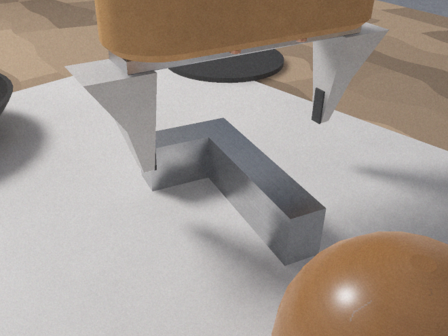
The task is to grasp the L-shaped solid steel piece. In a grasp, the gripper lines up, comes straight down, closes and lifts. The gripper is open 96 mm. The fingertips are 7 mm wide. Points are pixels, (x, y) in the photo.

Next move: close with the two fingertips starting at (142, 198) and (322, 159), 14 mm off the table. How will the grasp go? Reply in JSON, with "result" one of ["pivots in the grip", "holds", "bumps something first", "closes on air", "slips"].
{"result": "holds"}
